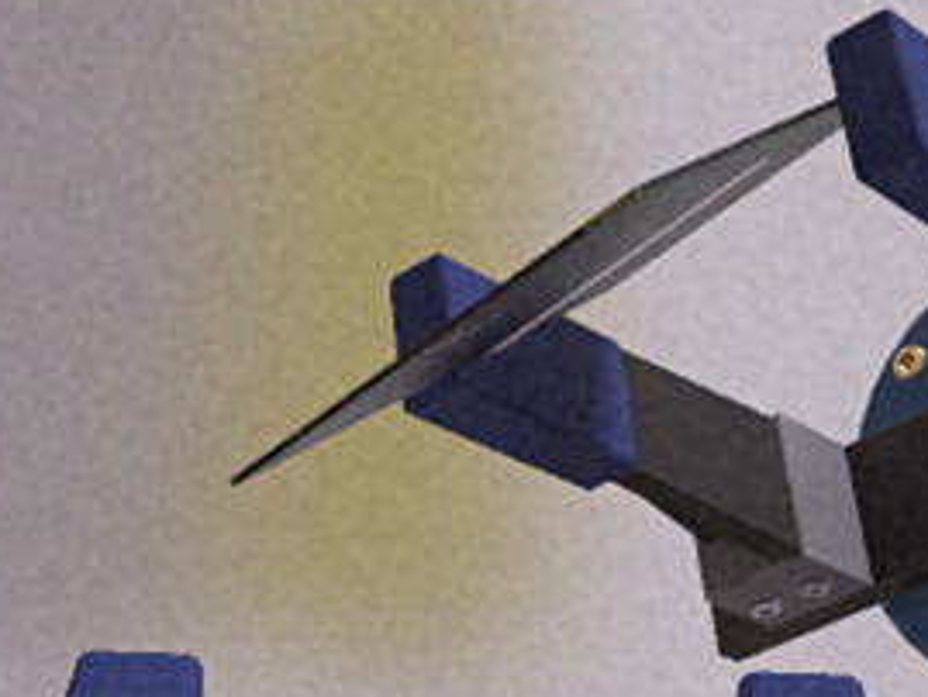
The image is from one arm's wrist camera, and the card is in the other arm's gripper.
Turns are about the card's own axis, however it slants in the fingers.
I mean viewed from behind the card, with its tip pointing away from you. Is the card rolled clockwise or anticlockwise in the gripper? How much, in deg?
6.8° clockwise
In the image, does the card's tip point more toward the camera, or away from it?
toward
